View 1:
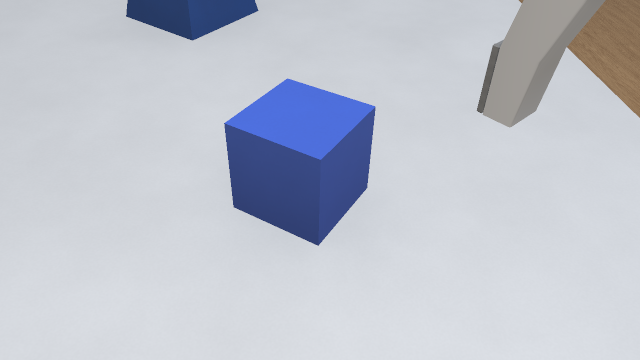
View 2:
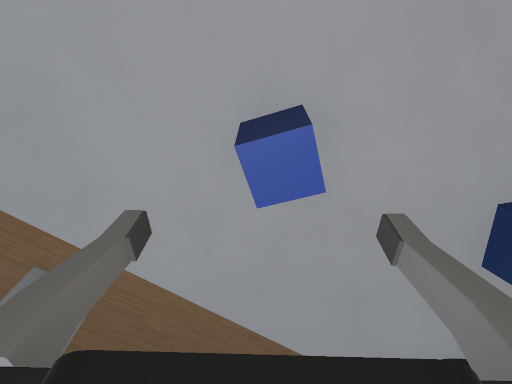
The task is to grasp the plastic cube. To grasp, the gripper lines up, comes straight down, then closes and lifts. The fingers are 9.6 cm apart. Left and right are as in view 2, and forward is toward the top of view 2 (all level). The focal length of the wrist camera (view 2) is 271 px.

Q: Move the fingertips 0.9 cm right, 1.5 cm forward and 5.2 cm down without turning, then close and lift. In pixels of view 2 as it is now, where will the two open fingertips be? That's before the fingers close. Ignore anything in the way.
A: [194, 143] and [368, 144]

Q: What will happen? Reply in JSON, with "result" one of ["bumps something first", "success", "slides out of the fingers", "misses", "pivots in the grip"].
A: {"result": "success"}

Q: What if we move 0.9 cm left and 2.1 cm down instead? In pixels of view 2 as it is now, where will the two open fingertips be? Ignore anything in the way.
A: [145, 195] and [343, 198]
